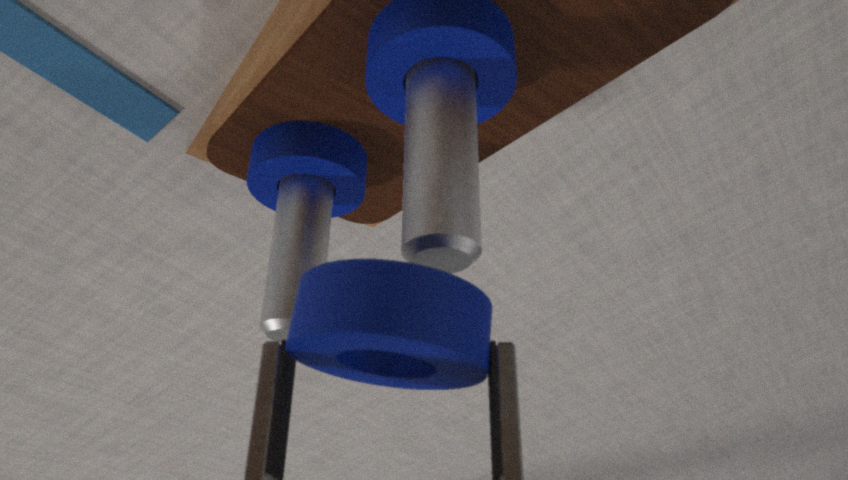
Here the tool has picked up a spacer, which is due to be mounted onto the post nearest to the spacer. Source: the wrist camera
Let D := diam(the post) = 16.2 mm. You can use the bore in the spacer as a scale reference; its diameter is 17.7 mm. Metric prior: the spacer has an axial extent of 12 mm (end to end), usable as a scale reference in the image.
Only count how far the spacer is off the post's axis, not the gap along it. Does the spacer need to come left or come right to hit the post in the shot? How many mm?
Right, 8.6 mm

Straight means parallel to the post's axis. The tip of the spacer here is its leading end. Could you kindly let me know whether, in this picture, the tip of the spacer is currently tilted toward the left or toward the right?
The tip is tilted toward the right.

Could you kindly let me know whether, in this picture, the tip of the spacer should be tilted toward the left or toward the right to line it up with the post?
The tip should be tilted toward the left.

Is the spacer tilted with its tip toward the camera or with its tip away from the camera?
It's tilted 2° with its tip toward the camera.

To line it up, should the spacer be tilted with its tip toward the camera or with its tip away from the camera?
Tilt it 2° with its tip away from the camera.

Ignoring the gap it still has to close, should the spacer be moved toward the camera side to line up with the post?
No

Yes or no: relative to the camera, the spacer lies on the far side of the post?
No
